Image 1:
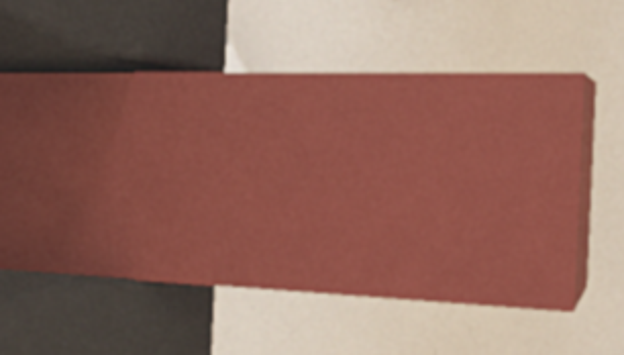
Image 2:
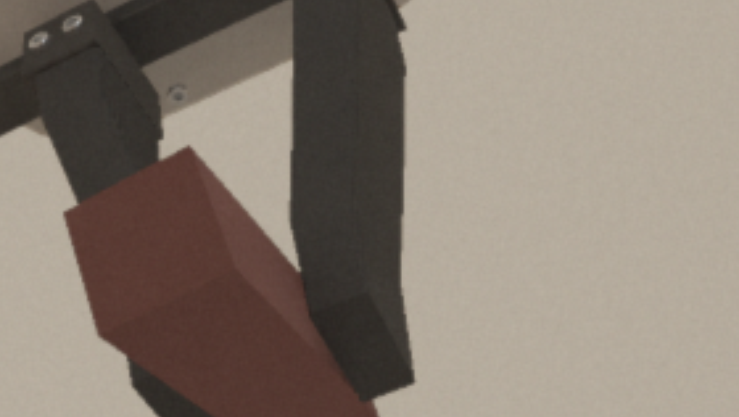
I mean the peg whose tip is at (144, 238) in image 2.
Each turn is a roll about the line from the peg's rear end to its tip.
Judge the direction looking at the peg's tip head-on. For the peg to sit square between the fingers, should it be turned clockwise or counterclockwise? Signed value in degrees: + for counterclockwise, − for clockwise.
-4
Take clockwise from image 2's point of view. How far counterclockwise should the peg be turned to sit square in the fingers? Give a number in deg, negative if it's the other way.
-4
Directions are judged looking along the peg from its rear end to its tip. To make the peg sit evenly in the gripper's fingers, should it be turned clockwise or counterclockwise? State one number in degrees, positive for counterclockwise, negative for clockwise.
4
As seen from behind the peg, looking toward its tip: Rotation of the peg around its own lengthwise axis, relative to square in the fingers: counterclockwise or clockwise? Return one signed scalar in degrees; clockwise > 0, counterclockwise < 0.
4
